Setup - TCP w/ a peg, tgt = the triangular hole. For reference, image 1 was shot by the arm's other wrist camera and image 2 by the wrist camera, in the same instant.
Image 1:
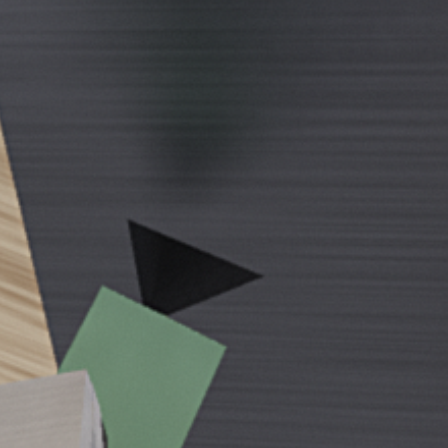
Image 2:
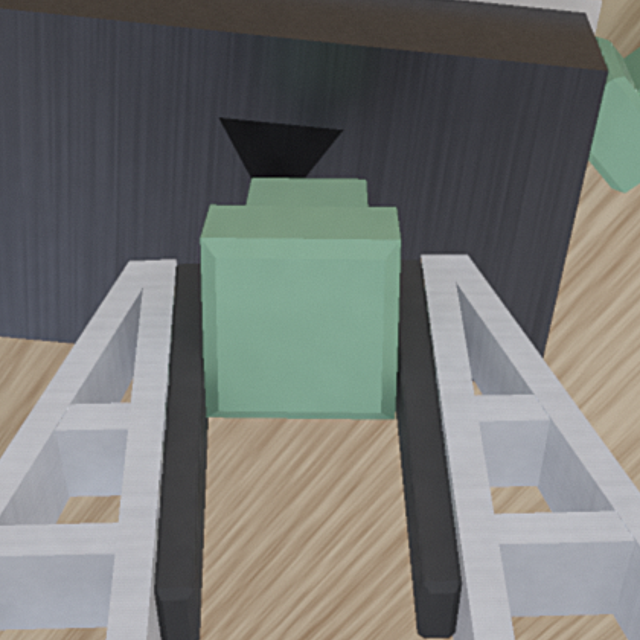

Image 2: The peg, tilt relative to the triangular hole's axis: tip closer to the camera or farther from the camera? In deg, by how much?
11° farther
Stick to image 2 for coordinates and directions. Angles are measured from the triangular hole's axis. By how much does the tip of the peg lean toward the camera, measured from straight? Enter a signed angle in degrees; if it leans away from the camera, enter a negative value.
-11°
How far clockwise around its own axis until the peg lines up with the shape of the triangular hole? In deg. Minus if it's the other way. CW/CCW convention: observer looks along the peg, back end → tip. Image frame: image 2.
+5
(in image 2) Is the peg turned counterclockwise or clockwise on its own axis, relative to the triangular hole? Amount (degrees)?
5° counterclockwise
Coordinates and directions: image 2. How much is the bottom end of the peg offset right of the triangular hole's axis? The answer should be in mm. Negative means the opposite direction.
+3.1
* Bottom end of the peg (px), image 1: [154, 336]
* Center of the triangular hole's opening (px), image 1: [178, 274]
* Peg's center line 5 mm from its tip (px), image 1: [129, 388]
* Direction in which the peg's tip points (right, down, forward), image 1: [0.37, -0.70, 0.61]
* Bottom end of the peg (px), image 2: [308, 209]
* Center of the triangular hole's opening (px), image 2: [278, 156]
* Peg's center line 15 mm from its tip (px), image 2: [304, 270]
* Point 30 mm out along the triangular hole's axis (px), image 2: [255, 344]
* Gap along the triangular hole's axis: 9.4 mm
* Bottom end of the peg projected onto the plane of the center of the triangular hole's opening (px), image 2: [312, 159]
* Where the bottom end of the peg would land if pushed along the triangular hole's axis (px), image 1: [174, 244]
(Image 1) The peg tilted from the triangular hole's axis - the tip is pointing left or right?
Right
